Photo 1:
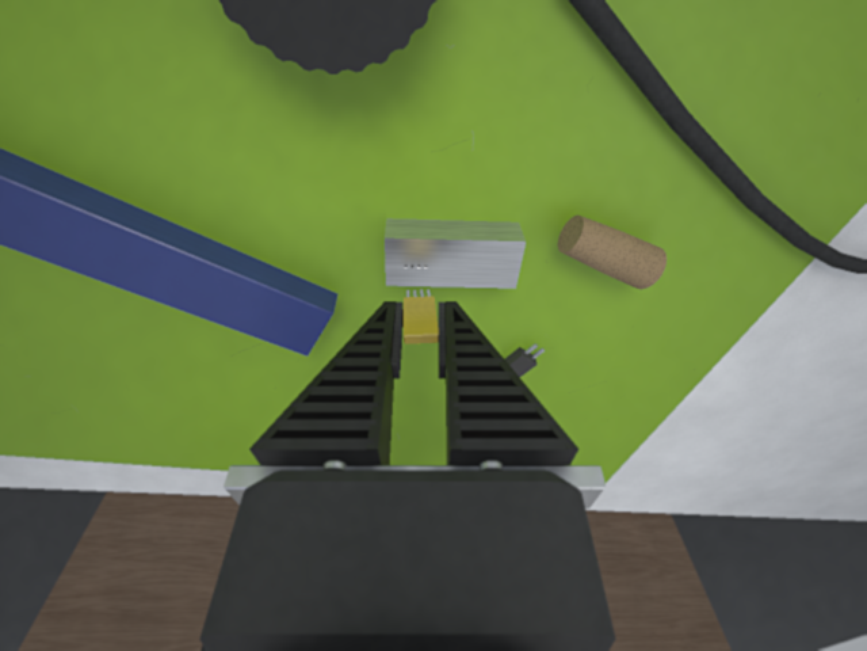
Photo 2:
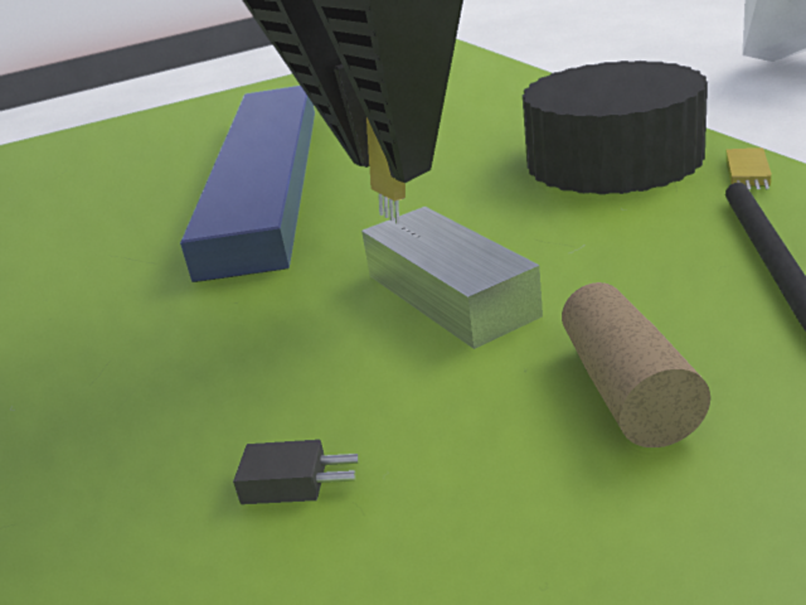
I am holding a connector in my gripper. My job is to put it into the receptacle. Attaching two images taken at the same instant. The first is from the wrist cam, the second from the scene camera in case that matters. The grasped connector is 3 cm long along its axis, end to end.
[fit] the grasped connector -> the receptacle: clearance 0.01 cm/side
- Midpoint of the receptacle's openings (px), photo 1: (415, 266)
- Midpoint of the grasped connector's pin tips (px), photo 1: (418, 290)
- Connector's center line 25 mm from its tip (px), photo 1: (420, 330)
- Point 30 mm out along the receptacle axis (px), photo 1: (415, 318)
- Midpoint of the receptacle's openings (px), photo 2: (410, 232)
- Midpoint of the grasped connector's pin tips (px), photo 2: (389, 219)
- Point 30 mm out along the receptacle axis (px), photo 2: (394, 125)
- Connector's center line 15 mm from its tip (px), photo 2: (386, 164)
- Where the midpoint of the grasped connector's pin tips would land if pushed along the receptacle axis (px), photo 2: (392, 241)
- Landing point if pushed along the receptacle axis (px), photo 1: (418, 280)

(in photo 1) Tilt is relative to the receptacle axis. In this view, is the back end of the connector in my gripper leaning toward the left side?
No

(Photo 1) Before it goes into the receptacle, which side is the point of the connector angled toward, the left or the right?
It's angled toward the left.

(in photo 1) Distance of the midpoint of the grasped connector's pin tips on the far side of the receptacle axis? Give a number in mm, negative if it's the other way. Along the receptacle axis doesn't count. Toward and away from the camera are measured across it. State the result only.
6.3

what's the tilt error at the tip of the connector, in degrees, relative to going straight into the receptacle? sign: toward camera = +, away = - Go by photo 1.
-6°

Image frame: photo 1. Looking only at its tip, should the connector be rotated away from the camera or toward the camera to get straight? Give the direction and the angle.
Toward the camera, 6°
